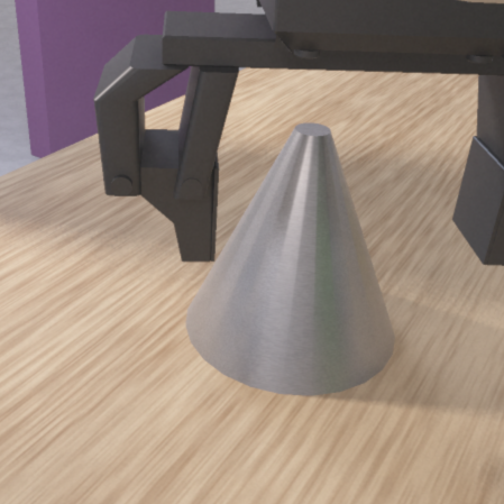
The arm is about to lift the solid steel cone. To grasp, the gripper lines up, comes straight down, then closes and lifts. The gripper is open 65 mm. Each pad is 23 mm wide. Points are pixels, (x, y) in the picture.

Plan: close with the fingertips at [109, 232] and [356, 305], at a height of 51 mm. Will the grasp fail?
Yes.
